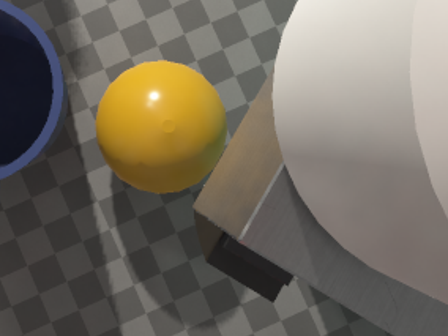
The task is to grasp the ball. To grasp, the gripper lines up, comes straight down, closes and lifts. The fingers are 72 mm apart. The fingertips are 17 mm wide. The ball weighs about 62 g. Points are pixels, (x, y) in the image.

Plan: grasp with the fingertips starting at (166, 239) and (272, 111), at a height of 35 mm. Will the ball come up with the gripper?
No
